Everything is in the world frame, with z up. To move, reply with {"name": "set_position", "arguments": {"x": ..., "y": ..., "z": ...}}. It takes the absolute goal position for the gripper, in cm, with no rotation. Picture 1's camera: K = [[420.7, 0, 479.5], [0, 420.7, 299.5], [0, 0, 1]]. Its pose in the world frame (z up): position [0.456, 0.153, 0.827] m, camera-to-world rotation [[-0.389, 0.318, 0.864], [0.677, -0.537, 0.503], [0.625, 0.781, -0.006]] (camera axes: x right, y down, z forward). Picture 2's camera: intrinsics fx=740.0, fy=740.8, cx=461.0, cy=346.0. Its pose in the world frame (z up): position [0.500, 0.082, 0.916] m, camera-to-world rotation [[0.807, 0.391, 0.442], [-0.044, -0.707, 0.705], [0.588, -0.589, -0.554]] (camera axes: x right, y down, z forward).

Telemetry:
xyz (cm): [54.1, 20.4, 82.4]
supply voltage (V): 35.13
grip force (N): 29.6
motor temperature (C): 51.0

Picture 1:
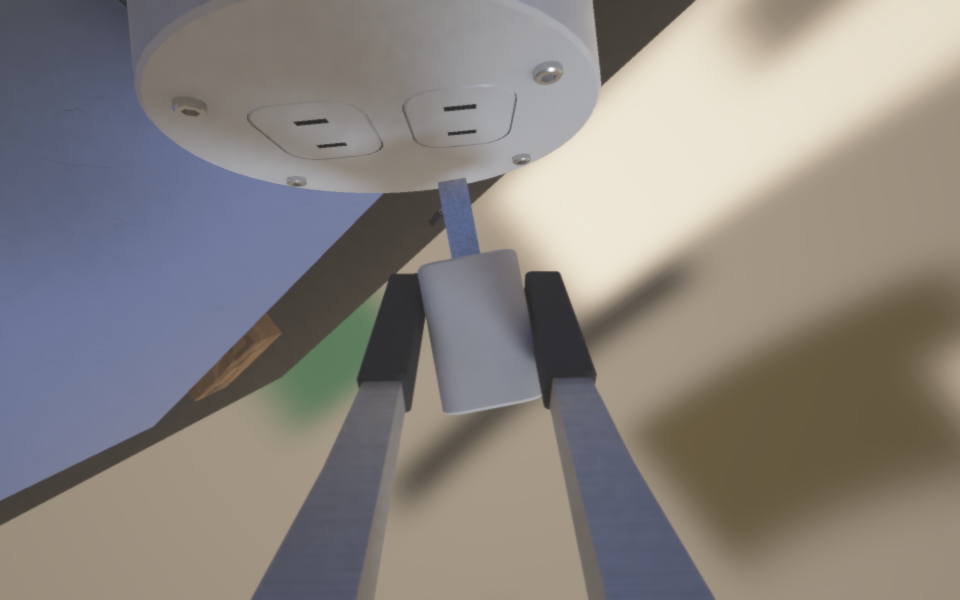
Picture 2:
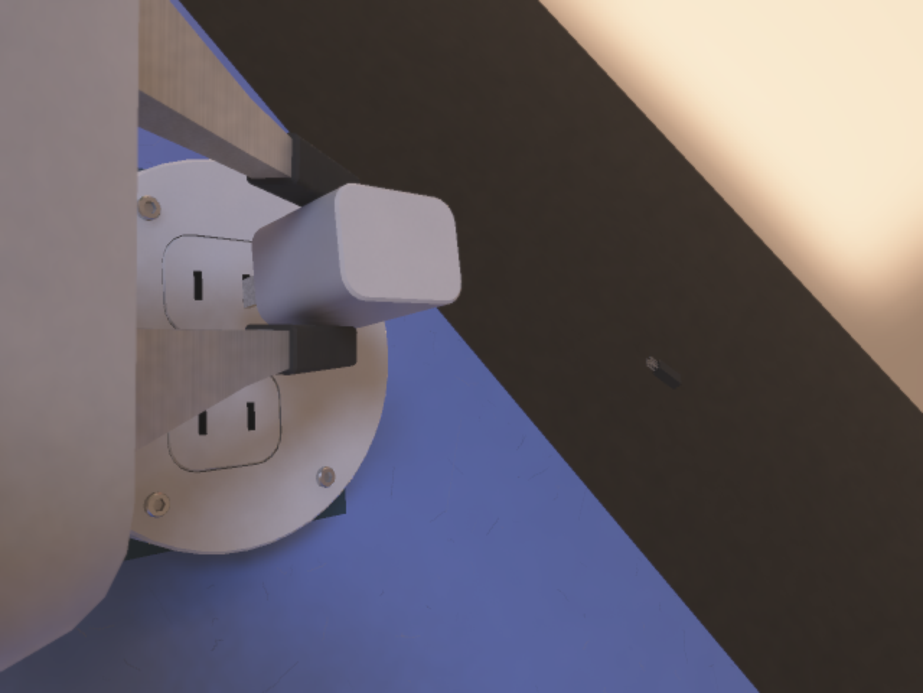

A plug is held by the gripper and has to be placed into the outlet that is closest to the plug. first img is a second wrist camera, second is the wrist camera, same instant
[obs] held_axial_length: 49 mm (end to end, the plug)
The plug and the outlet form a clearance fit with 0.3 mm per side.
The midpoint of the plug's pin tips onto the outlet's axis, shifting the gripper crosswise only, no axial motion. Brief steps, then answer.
Now at [54.1, 20.4, 82.4]
Move by [-0.5, 0.1, 0.2]
x: 54.1 - 0.5 = 53.6
y: 20.4 + 0.1 = 20.5
z: 82.4 + 0.2 = 82.6
Answer: {"name": "set_position", "arguments": {"x": 53.6, "y": 20.5, "z": 82.6}}
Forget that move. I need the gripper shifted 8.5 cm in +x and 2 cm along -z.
{"name": "set_position", "arguments": {"x": 62.6, "y": 20.4, "z": 80.4}}
